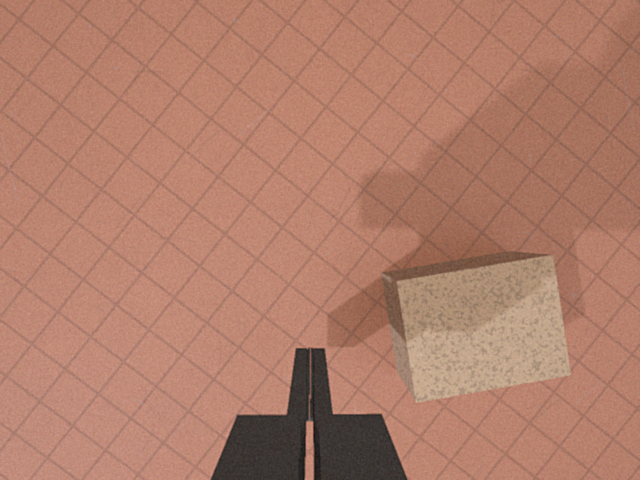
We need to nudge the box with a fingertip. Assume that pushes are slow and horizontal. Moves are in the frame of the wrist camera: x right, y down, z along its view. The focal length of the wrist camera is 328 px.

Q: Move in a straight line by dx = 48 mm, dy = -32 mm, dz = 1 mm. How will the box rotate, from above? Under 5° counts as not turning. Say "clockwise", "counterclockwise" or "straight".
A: clockwise

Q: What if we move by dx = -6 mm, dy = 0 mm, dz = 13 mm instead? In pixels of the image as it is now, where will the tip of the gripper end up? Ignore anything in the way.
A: (298, 354)
